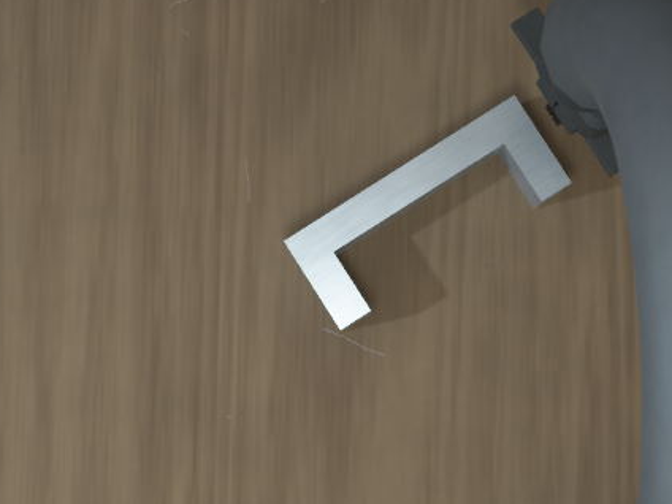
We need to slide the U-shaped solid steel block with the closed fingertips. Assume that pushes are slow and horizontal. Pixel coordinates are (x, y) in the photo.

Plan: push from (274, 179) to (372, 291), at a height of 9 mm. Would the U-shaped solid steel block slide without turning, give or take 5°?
No
